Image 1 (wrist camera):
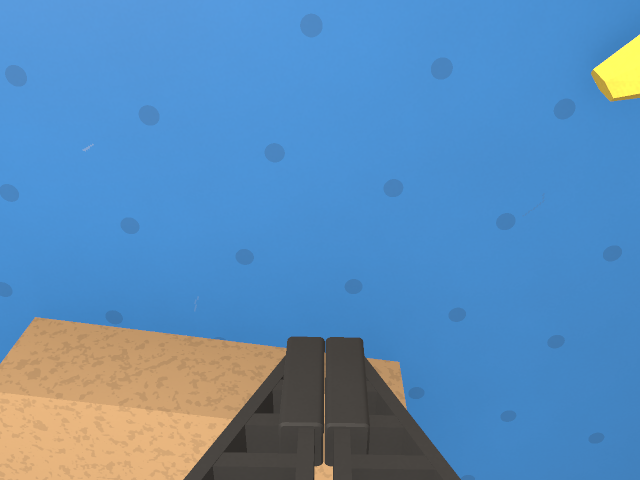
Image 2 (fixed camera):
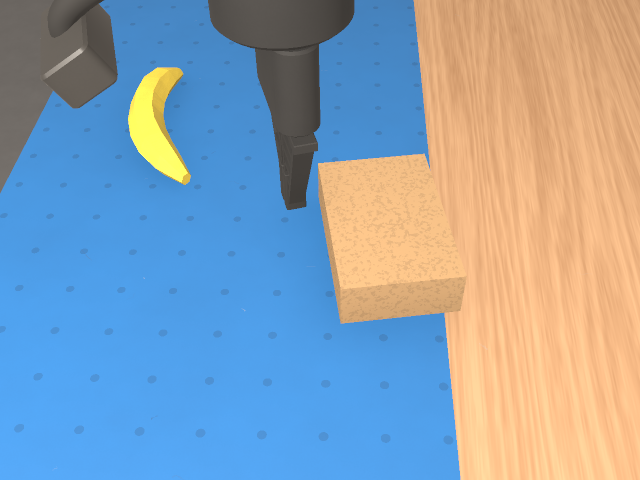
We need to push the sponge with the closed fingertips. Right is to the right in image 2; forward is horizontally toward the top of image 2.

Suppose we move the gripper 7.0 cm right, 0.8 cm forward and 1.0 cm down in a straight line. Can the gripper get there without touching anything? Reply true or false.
false
